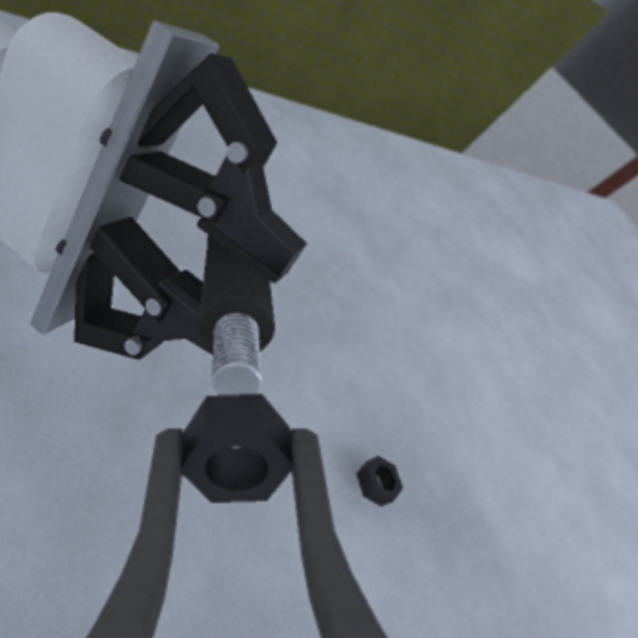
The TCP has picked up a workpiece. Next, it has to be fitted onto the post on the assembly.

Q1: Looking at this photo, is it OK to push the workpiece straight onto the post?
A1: Yes. It's lined up and straight, so guide it straight on.
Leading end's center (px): (236, 427)
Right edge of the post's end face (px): (261, 383)
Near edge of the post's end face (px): (236, 364)
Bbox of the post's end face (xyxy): [211, 364, 261, 402]
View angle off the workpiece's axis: 48°
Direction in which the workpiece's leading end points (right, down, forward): [0.00, -0.46, 0.89]
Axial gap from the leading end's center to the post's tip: 11 mm
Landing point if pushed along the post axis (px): (236, 383)
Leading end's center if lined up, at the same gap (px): (236, 427)
